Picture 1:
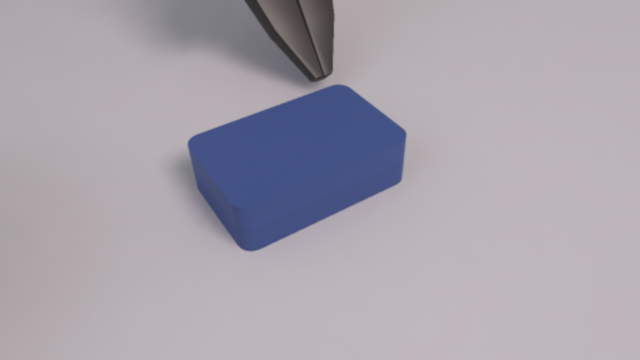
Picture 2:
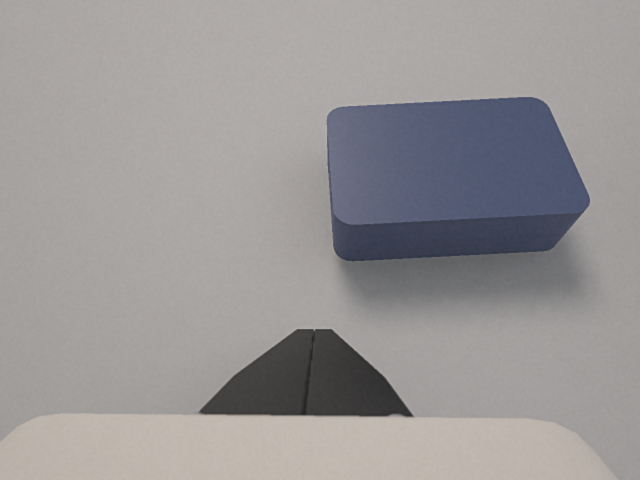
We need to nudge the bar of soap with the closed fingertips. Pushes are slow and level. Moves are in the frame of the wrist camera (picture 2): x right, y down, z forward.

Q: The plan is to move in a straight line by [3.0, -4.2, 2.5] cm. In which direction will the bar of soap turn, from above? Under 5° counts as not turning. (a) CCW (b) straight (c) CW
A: c

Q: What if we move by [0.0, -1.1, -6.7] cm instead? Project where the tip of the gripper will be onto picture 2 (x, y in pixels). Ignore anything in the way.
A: [310, 363]

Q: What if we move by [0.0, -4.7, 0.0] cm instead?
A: [314, 199]
